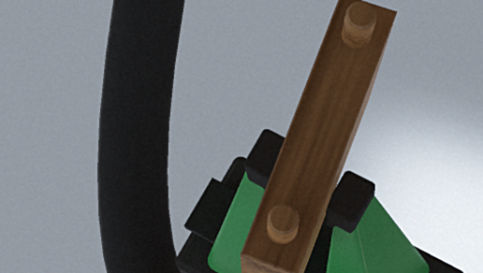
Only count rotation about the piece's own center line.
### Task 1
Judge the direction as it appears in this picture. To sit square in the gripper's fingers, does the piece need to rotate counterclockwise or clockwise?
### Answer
Clockwise
